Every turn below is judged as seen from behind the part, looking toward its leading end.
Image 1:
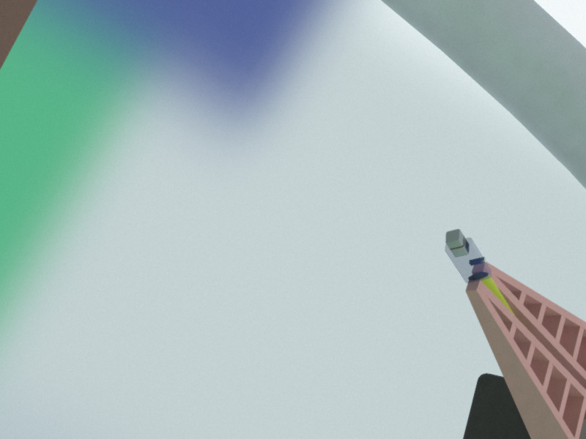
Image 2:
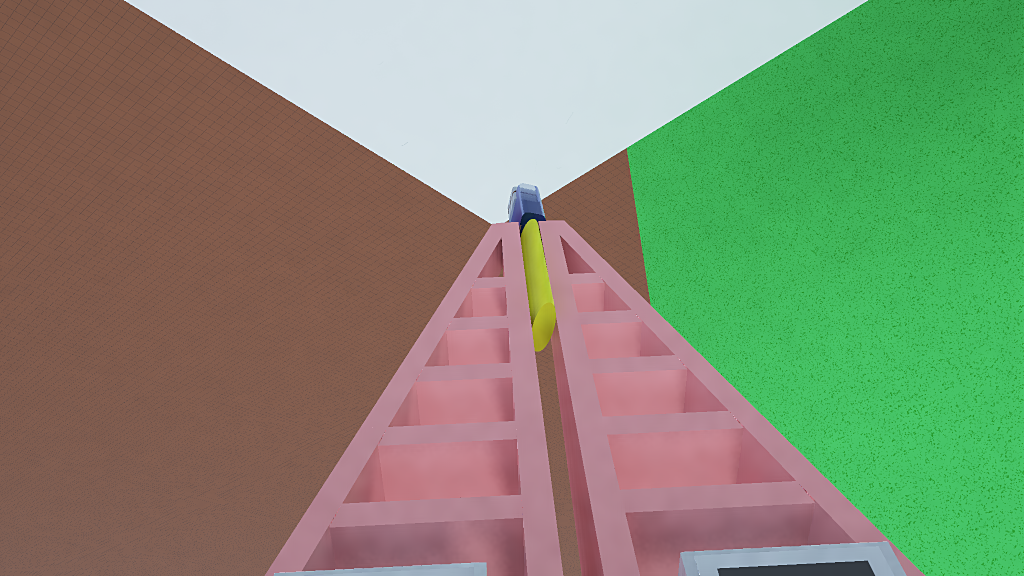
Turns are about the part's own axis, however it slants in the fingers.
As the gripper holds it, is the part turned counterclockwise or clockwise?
Clockwise
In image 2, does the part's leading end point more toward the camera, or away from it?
Away
